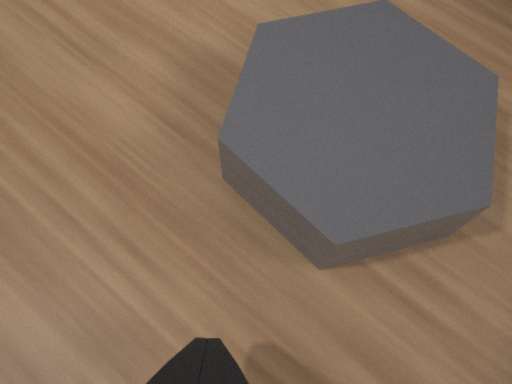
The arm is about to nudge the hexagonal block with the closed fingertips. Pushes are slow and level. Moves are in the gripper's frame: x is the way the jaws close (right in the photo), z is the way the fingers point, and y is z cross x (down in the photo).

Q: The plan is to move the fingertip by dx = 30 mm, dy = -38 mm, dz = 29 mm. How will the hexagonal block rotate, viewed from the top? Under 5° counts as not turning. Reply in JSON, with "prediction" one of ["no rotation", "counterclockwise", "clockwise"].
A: {"prediction": "no rotation"}

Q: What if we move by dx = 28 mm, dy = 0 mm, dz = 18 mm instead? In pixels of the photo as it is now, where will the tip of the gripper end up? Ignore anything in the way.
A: (311, 313)
